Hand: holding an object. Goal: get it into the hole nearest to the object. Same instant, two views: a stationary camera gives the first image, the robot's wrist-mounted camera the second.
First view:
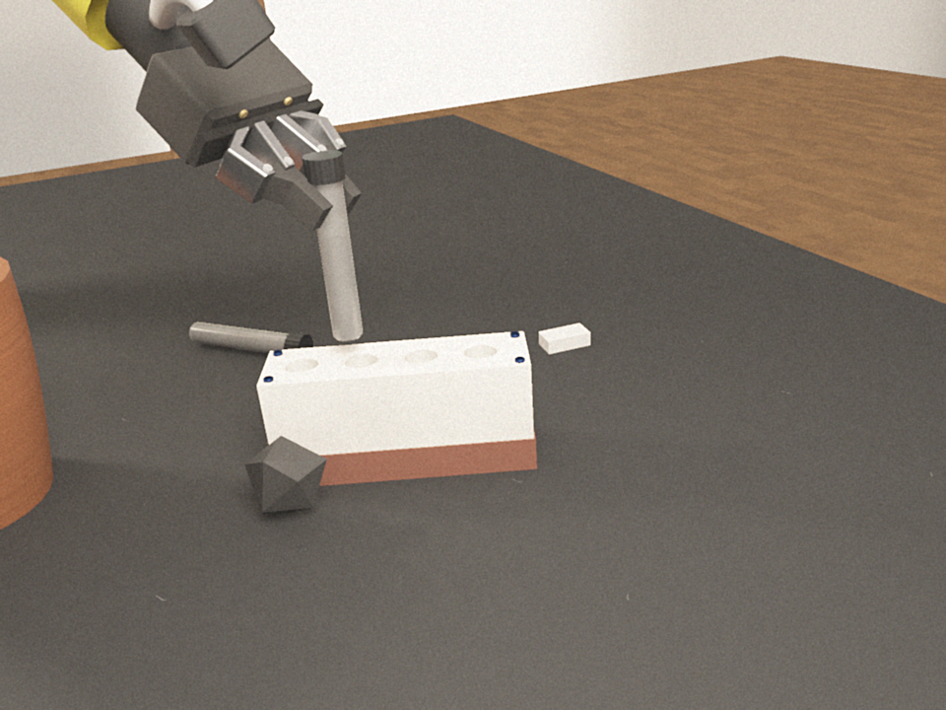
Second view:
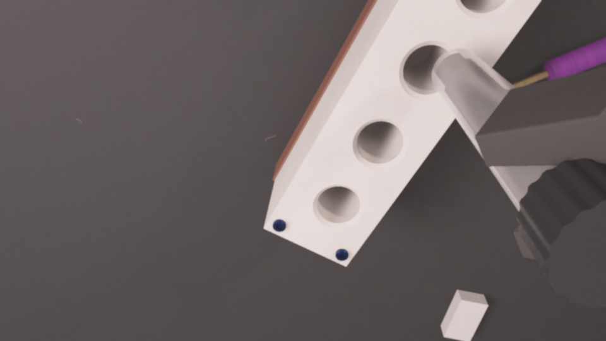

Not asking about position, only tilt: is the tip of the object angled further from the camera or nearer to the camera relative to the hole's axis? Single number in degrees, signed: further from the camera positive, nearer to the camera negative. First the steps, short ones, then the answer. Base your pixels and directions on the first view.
If it were straight, the object would be seen about 66° from end-on
It's seen about 66° from end-on
Its back end leans 66 - 66 = 0°
Answer: 0
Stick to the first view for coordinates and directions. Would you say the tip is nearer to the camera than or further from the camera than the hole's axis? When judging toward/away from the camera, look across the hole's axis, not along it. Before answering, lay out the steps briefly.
The first view: tip at (348, 335), hole at (361, 358)
The second view: tip at (455, 72), hole at (429, 71)
Let g be the gap along the axis, d the offset away from the first view's camera, and s the offset to the right in the first view
s ≈ -5.4 mm
In the first view it looks 14.4 mm out along the axis: 0.9 g + 0.44 d = 14.4
In the second view it looks 5.7 mm out along the axis: 0.32 g + 0.81 d + 0.48 s = 5.7
Solving: g = 13.6 mm, d = 4.9 mm
Answer: further
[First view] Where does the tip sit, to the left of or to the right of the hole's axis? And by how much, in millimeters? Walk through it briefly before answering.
Tip at (348, 335), hole at (361, 358)
Gap along the axis ≈ 13.7 mm
Pushed straight in, it lands at (351, 356)
Its miss has a component of 9.3 px to the left
Scale that way ≈ 1.72 px/mm
Offset = 9.3 / 1.72 = 5.4 mm
Answer: 5.4 mm left
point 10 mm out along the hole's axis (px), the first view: (358, 343)
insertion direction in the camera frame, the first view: [0.07, 0.89, 0.45]
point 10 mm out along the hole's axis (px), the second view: (434, 78)
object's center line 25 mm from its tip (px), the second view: (475, 94)
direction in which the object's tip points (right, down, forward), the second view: [0.05, -0.46, 0.89]
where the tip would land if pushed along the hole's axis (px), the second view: (447, 62)
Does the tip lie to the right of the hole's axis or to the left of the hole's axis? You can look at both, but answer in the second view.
right
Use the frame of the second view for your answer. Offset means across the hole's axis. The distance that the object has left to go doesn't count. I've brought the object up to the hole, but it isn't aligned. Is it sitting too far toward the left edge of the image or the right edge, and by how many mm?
The right edge, 6.3 mm
